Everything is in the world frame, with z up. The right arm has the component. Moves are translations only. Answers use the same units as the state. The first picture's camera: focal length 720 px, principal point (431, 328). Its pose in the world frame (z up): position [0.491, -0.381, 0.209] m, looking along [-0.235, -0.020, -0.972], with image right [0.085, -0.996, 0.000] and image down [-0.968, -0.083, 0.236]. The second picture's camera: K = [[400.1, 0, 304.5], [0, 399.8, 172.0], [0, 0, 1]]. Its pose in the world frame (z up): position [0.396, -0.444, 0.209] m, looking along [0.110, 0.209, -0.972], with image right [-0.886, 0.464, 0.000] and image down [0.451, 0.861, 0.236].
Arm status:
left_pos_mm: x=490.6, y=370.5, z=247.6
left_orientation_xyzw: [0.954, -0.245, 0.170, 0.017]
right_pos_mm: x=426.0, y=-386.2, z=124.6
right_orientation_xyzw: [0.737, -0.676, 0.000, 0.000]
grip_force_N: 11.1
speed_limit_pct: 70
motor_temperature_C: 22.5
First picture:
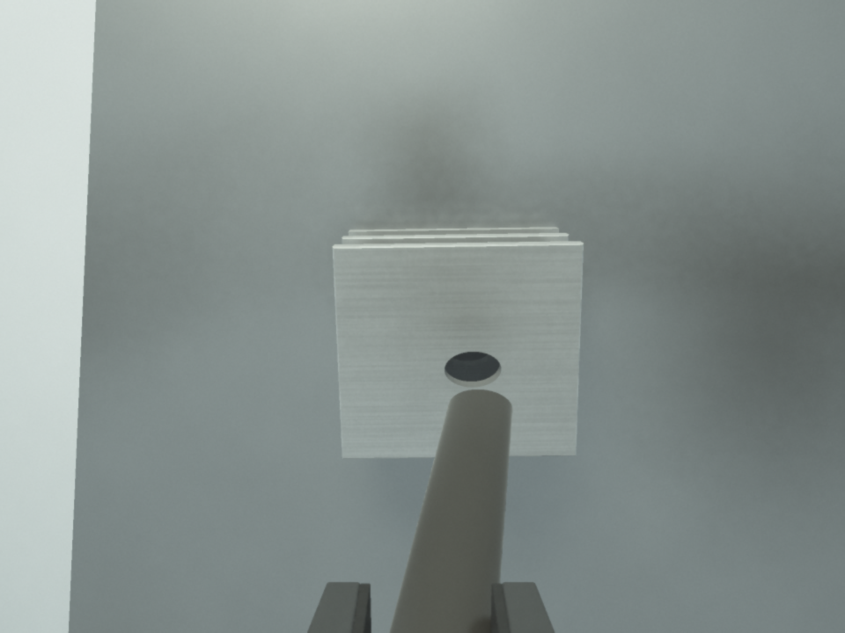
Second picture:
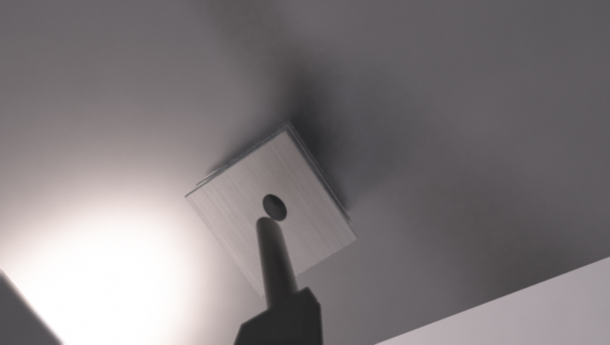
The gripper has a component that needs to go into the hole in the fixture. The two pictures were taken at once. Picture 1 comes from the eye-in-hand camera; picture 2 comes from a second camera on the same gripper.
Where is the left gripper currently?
x=490.6, y=370.5, z=247.6
